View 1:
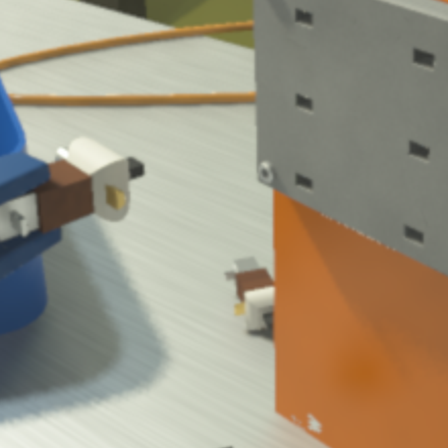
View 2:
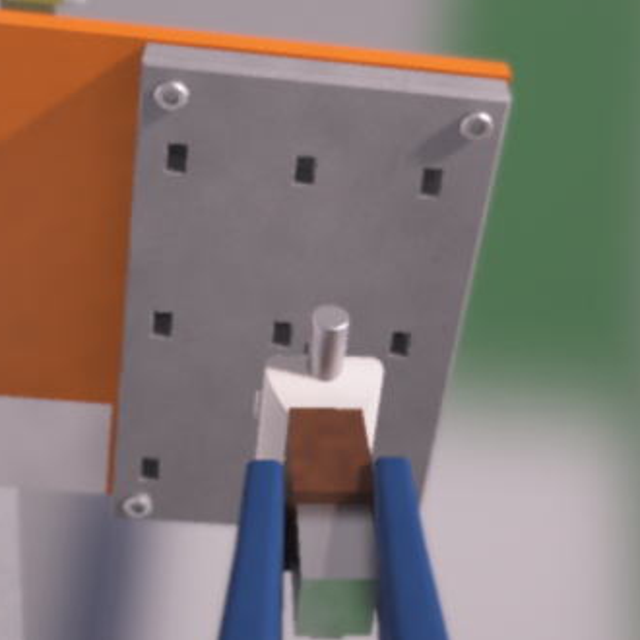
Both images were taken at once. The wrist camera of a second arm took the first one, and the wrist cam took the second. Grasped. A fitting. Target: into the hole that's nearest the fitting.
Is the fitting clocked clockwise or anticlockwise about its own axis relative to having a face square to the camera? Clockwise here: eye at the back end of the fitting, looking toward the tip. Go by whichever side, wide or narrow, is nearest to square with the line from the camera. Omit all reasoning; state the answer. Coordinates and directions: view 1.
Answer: clockwise

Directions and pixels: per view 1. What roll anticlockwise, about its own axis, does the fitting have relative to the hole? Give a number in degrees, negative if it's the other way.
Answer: 1

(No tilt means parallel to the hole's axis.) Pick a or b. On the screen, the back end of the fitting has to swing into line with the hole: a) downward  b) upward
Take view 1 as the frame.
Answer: a

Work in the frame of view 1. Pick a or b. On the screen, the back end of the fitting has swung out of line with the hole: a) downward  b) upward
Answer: b

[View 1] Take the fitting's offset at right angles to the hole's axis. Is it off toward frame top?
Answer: Yes

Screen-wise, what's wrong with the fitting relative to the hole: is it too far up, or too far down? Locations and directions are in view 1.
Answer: It's too far up on the screen.

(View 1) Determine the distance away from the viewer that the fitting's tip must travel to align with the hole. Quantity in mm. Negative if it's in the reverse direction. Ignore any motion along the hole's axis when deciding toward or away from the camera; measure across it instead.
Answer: -1.5

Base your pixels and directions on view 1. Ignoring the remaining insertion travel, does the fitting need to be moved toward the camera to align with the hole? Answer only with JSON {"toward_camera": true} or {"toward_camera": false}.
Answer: {"toward_camera": true}

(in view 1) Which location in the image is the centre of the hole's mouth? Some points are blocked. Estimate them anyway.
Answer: [303, 103]

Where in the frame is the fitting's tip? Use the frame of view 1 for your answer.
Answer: [139, 165]

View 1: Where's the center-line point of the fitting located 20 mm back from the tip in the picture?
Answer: [63, 191]

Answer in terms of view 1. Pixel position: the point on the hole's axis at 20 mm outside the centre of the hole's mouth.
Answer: [245, 129]

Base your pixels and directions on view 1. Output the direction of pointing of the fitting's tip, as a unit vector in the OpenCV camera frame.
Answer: [0.77, -0.21, 0.60]

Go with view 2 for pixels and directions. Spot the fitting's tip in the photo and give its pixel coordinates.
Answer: [313, 356]

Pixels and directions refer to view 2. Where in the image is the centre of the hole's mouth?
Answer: [305, 171]

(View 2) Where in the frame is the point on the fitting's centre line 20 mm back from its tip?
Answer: [324, 469]

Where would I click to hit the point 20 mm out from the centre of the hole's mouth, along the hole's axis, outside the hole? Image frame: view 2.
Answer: [305, 238]

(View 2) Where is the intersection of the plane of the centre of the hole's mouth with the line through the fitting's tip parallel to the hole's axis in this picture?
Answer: [311, 160]

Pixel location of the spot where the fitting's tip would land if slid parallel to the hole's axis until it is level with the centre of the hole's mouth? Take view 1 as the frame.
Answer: [297, 97]
